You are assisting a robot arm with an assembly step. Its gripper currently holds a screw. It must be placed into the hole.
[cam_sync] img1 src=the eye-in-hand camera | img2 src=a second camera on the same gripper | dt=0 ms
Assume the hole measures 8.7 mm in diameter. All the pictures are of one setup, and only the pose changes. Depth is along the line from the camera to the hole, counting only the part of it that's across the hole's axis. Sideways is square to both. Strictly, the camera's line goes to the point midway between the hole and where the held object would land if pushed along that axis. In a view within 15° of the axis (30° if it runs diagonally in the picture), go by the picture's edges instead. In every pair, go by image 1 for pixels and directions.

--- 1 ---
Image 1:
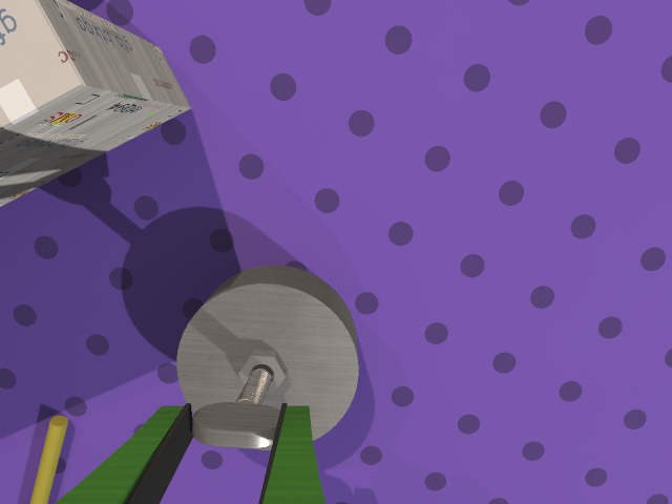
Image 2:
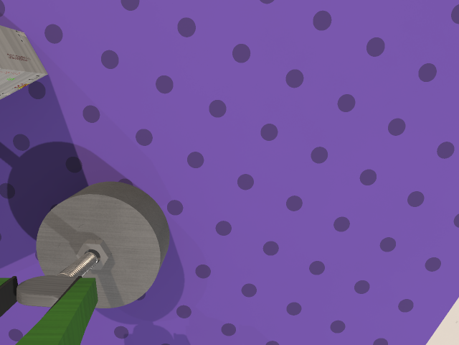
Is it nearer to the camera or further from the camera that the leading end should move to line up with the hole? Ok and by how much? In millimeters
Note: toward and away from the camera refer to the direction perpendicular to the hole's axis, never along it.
nearer, 0.2 mm
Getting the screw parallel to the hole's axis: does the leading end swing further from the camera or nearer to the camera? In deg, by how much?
nearer, 7.7°
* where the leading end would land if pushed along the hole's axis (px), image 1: (262, 375)
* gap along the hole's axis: 2.4 mm

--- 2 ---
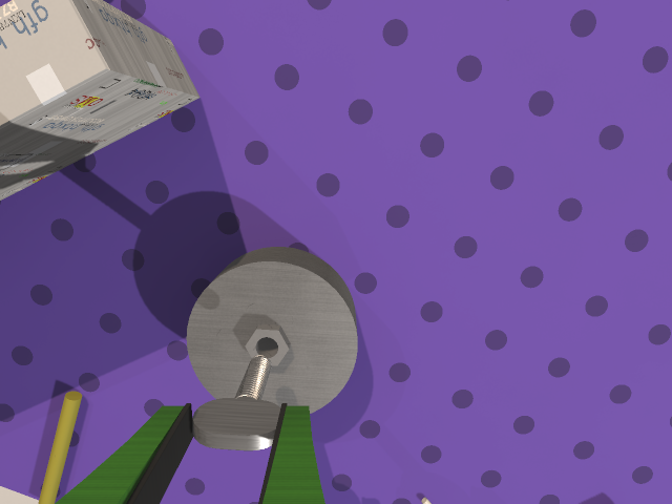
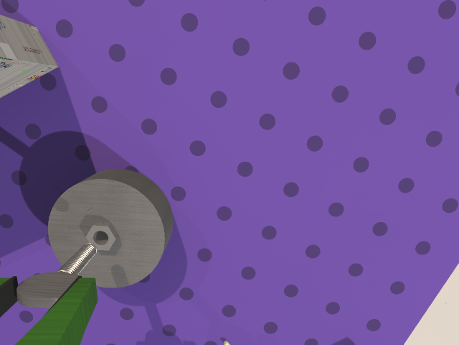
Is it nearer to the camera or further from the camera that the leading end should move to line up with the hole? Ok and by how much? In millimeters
0.0 mm
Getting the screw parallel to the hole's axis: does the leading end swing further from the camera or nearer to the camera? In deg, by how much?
0.0°
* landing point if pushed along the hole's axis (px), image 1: (267, 347)
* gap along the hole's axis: 14.1 mm

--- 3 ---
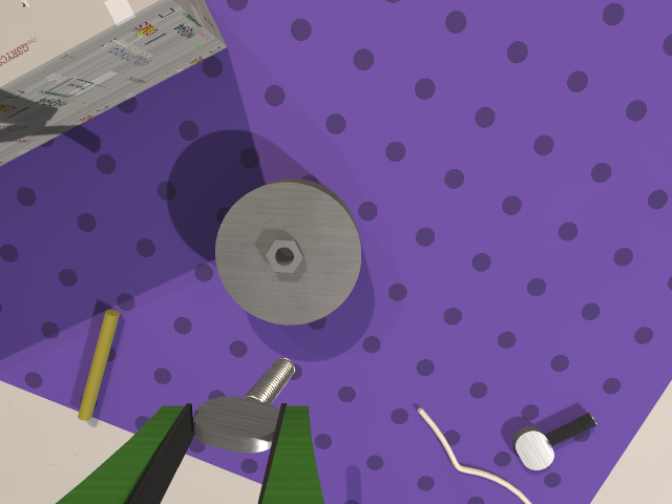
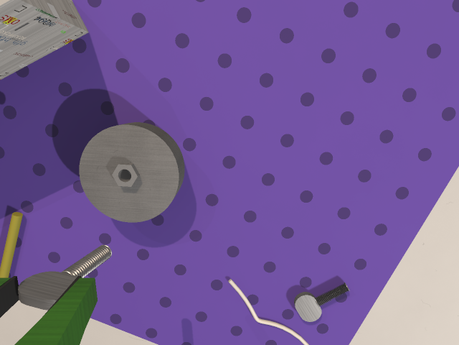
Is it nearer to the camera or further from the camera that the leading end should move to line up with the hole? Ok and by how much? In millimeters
nearer, 23.6 mm
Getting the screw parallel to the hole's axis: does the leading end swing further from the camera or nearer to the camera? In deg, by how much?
further, 5.4°
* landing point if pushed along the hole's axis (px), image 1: (298, 314)
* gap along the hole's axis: 53.6 mm

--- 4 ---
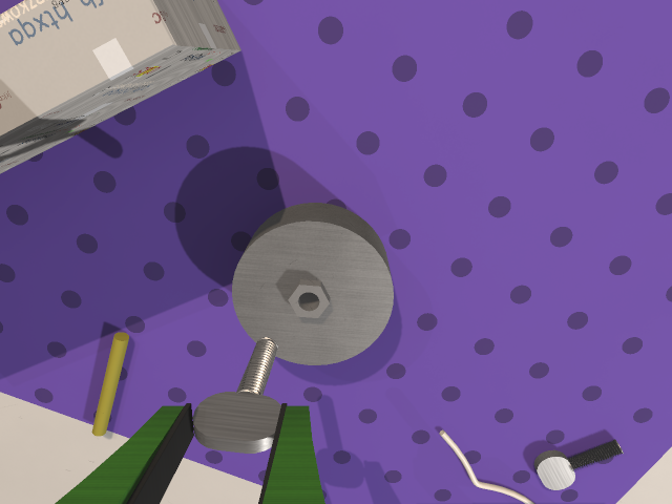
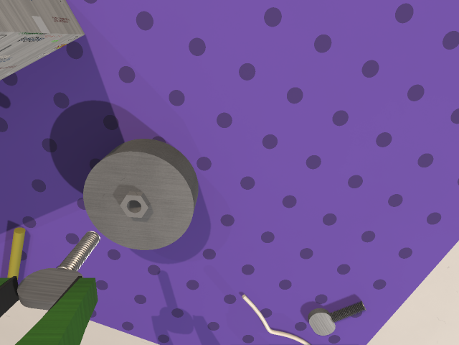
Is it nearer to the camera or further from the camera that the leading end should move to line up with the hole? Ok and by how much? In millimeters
nearer, 4.1 mm
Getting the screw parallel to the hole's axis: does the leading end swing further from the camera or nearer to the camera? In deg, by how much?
further, 3.0°
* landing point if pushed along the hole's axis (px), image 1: (279, 304)
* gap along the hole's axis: 30.2 mm

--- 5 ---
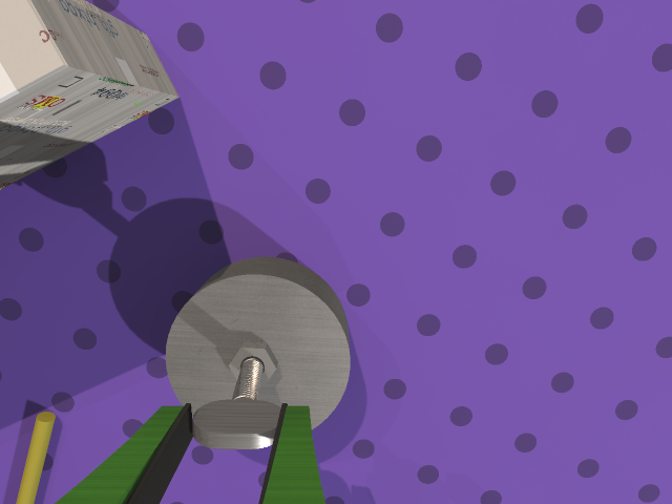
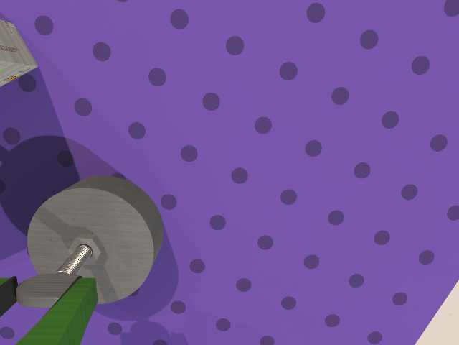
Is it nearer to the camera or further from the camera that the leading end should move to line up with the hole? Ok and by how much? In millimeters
nearer, 0.1 mm
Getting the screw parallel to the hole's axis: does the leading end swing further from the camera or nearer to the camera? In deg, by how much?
nearer, 3.4°
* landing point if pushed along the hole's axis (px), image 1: (252, 367)
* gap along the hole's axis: 0.4 mm

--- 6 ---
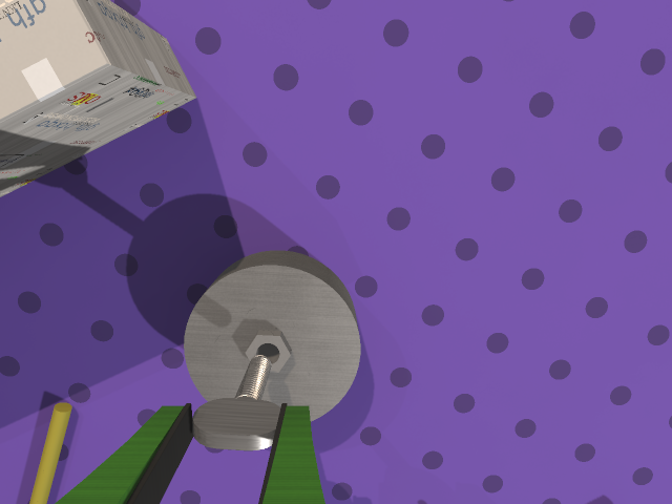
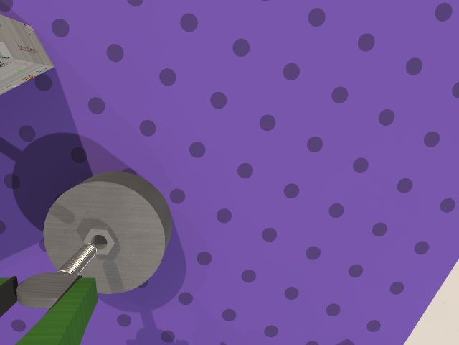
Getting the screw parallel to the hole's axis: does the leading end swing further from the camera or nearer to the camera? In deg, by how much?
further, 1.3°
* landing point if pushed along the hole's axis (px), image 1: (264, 354)
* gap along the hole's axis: 8.8 mm
